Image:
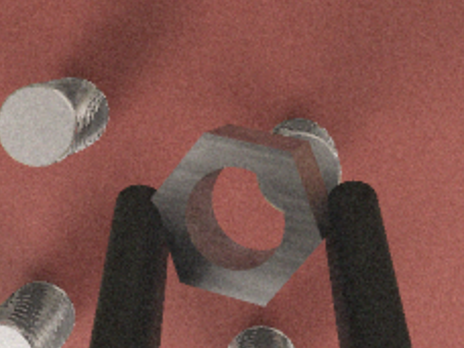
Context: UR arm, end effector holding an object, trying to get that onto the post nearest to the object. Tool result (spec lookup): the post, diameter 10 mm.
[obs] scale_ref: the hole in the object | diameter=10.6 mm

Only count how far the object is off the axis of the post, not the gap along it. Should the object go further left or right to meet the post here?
right
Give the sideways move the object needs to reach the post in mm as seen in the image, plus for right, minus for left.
+4.5 mm
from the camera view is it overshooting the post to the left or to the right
to the left
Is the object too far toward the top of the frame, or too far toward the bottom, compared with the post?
Too far toward the bottom
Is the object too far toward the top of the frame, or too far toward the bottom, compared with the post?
Too far toward the bottom
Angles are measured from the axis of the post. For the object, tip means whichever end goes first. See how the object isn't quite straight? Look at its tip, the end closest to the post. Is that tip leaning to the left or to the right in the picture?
Right
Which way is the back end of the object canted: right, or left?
It's canted left.
